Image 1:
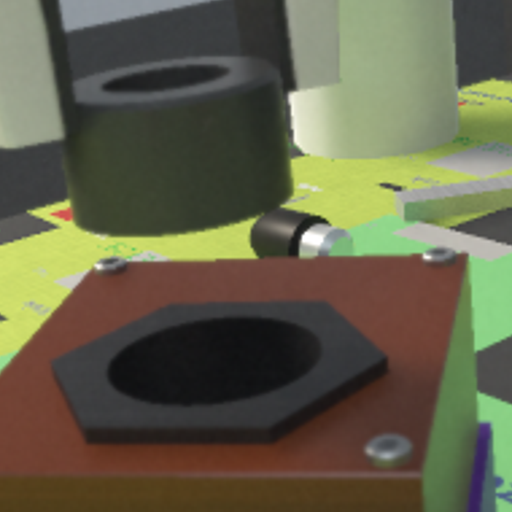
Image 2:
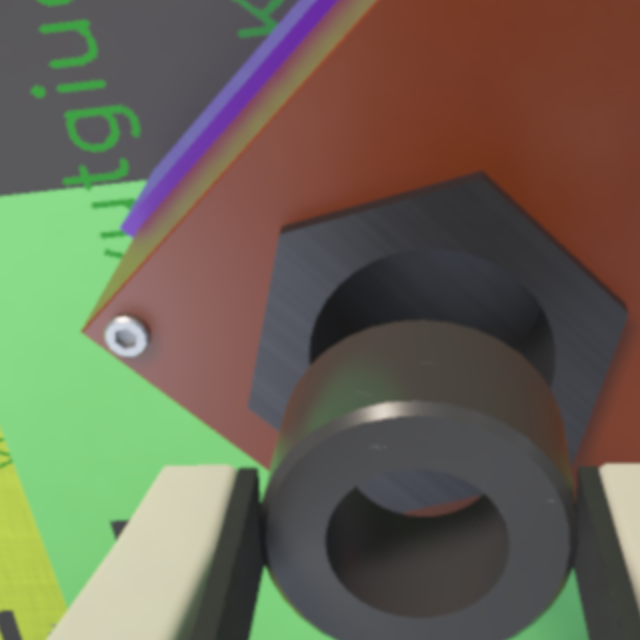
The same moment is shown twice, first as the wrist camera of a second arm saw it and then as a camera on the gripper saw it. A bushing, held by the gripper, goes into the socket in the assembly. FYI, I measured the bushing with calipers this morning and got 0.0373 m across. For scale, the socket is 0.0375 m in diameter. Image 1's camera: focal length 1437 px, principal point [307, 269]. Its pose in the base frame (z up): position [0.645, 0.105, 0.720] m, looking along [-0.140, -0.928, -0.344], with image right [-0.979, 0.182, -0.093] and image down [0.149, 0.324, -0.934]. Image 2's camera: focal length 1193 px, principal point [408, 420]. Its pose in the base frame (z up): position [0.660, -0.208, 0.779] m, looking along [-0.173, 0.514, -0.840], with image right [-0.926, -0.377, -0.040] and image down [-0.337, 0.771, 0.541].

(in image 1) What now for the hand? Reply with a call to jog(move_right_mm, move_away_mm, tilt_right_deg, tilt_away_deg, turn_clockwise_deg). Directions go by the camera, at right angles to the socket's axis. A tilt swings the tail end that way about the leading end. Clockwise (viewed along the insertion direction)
jog(1.8, -2.4, 1, -2, 0)
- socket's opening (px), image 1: [214, 358]
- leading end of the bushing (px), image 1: [184, 202]
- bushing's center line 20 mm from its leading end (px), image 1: [166, 85]
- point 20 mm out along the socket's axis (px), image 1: [201, 249]
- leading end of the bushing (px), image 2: [422, 449]
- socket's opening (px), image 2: [431, 362]
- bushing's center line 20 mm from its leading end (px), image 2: [417, 540]
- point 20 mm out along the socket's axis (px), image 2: [428, 435]
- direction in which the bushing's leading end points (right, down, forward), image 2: [0.04, -0.51, 0.86]
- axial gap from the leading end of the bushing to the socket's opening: 27.8 mm
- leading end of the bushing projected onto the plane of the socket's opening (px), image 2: [427, 345]
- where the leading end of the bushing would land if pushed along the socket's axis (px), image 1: [203, 354]
